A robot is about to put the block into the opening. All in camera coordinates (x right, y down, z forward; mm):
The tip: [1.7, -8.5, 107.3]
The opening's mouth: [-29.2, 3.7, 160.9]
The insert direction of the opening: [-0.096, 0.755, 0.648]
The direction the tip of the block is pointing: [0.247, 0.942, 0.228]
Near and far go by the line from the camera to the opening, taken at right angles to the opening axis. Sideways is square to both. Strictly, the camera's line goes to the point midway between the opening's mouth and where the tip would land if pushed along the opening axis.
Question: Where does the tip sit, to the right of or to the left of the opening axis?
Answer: right

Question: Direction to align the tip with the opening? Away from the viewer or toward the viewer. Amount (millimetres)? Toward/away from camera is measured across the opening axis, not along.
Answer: 34 mm away

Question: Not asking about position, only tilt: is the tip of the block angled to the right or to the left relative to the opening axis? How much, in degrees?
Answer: 18° right

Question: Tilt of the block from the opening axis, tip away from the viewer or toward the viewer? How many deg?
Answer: 29° toward
